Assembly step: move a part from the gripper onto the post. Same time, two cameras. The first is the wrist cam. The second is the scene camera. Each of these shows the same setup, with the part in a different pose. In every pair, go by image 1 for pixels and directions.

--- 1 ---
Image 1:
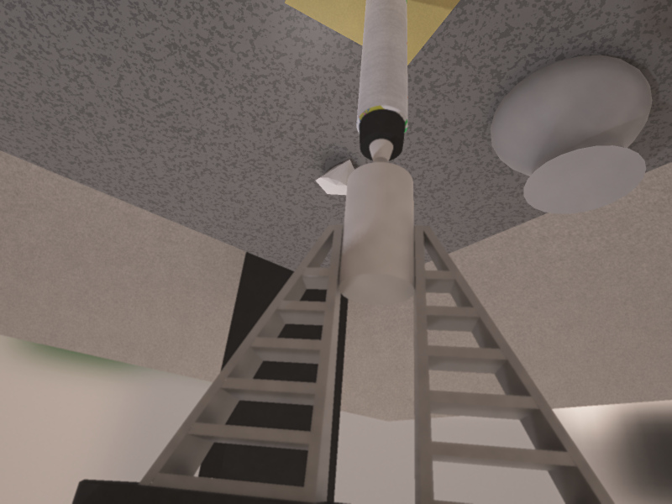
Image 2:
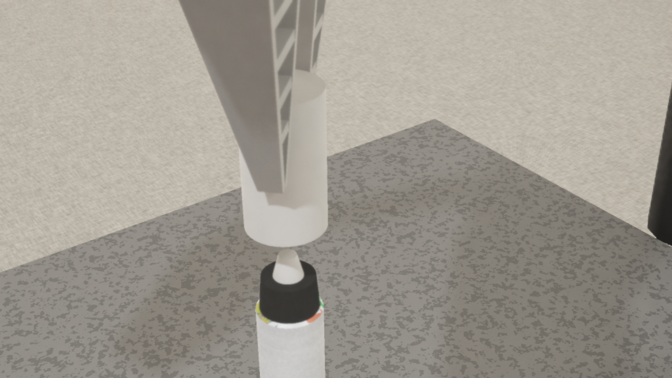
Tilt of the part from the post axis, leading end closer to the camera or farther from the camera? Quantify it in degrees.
0 degrees
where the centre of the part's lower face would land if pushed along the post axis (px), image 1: x=380, y=162
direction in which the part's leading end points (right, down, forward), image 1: [0.08, -0.87, 0.49]

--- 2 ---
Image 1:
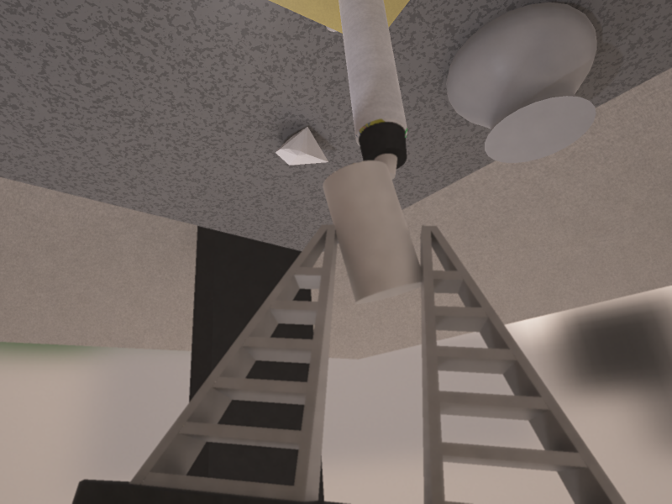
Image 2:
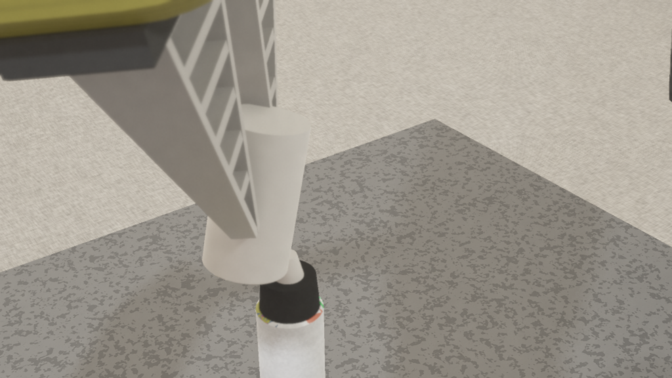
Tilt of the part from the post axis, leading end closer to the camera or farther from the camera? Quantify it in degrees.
9 degrees closer
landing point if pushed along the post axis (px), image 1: x=353, y=166
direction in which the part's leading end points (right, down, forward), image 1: [-0.26, -0.93, 0.25]

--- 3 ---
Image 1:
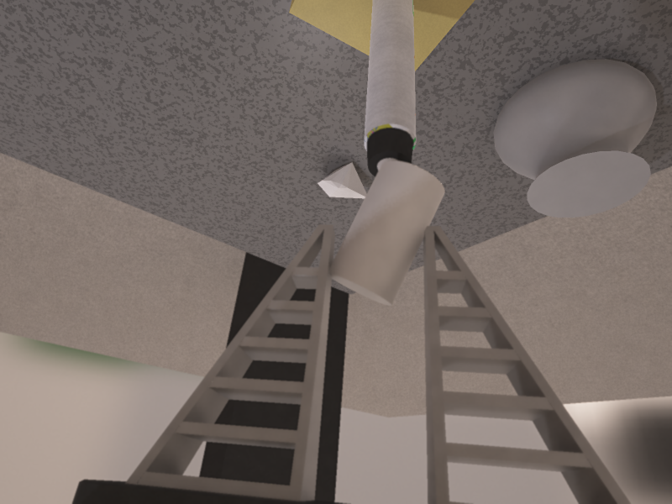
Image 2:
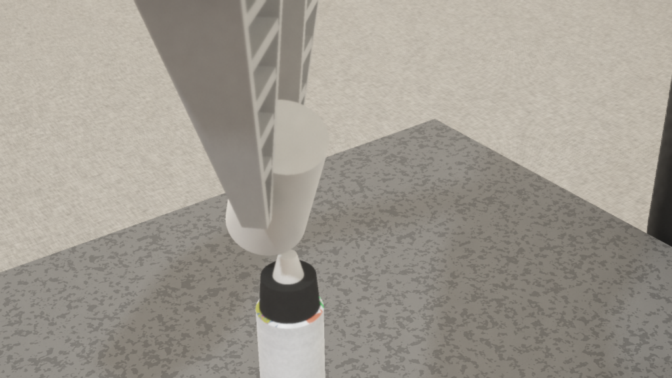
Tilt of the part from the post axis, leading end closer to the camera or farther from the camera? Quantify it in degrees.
15 degrees closer
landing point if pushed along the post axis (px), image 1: x=412, y=166
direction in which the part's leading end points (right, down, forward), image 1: [0.45, -0.88, 0.16]

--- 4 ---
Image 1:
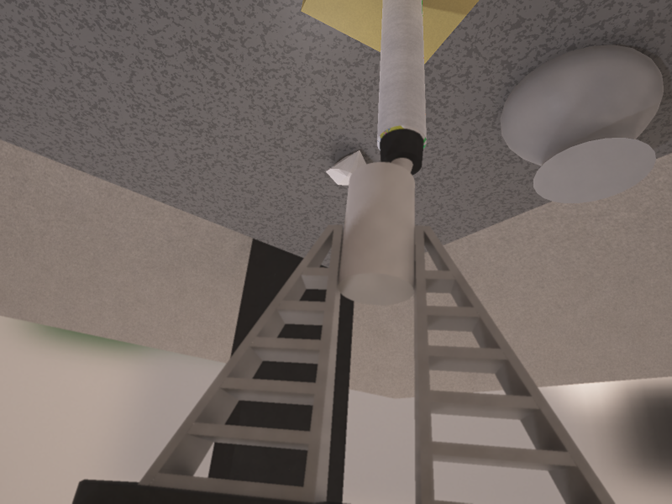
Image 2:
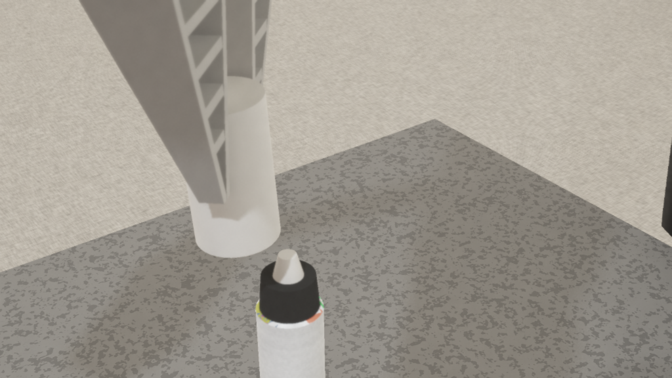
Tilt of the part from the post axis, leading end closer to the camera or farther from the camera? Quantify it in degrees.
3 degrees farther
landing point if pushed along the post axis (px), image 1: x=382, y=160
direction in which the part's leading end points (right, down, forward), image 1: [0.10, -0.86, 0.49]
